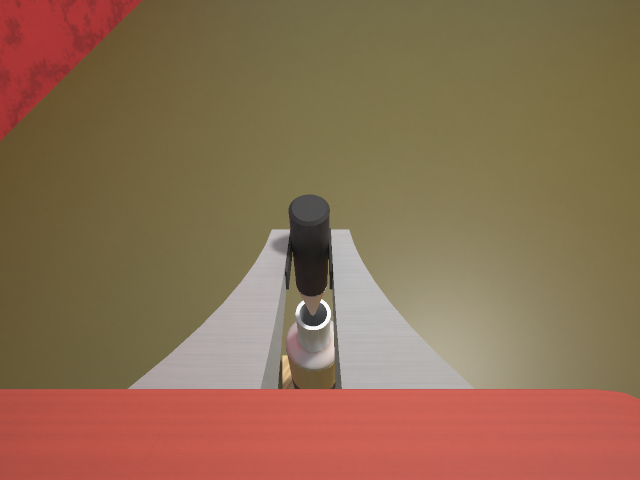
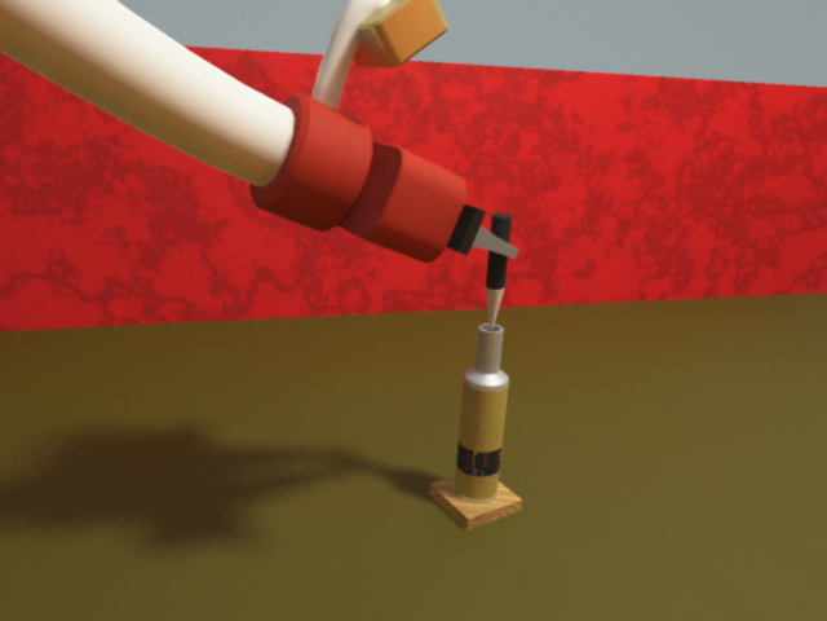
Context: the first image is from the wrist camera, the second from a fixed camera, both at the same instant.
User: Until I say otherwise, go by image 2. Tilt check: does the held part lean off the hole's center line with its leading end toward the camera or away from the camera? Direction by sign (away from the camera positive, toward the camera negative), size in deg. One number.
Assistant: 0
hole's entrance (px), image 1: (313, 313)
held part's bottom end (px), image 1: (312, 312)
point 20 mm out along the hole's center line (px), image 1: (312, 292)
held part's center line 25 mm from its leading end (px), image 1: (311, 285)
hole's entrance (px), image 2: (491, 328)
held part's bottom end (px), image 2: (491, 327)
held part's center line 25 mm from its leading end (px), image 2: (494, 290)
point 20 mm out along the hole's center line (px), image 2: (493, 298)
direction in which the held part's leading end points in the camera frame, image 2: [-0.06, 0.95, 0.32]
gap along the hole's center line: 0 mm
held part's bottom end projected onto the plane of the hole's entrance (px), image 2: (491, 328)
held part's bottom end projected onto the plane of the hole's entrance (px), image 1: (312, 313)
